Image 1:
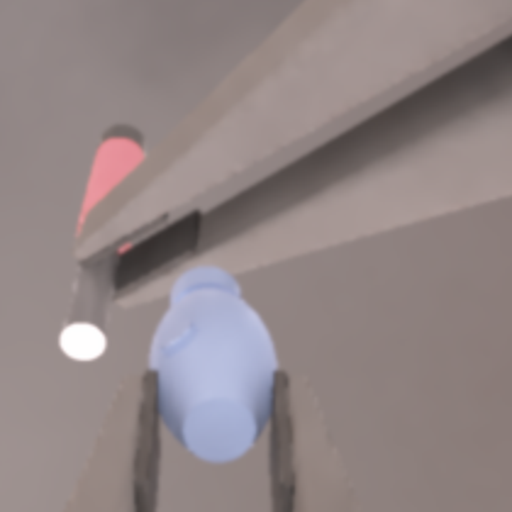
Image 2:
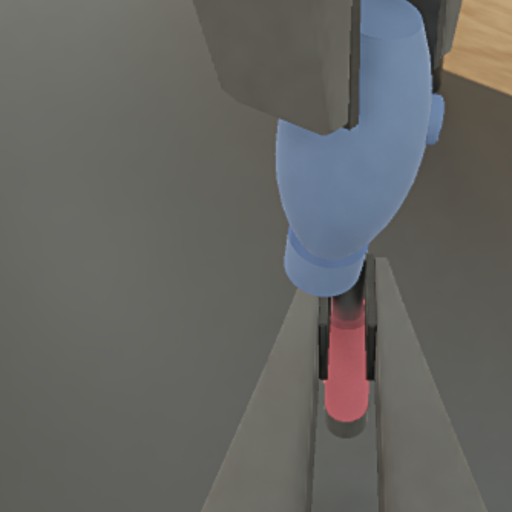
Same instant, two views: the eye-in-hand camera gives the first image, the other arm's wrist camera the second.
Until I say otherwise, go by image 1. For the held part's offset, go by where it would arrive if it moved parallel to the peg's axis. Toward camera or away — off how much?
15.0 mm toward the camera.

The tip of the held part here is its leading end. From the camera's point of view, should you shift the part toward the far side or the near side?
The far side

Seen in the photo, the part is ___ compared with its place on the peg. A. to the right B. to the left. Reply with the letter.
A

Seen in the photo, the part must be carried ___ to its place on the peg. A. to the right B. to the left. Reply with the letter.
B

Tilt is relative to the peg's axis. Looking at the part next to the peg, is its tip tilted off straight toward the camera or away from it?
Its tip is tilted off away from the camera.
